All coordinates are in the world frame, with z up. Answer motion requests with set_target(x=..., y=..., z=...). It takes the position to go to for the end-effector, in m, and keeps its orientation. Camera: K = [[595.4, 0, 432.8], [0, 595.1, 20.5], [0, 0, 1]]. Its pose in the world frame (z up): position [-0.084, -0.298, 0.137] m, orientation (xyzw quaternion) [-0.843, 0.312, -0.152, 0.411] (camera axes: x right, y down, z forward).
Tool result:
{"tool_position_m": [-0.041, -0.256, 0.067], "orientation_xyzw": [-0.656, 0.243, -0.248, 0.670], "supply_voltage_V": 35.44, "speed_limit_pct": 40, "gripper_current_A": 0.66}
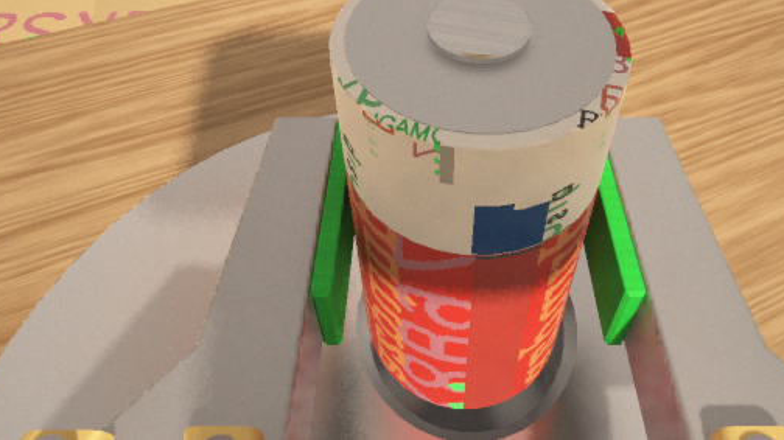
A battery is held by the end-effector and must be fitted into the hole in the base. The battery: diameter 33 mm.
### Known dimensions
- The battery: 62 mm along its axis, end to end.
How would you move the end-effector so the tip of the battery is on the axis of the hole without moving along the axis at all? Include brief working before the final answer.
Now at [-0.041, -0.256, 0.067]
Move by [0.001, -0.001, 0.000]
x: -0.041 + 0.001 = -0.040
y: -0.256 - 0.001 = -0.257
z: 0.067 + 0.000 = 0.067
Final answer: set_target(x=-0.040, y=-0.257, z=0.067)
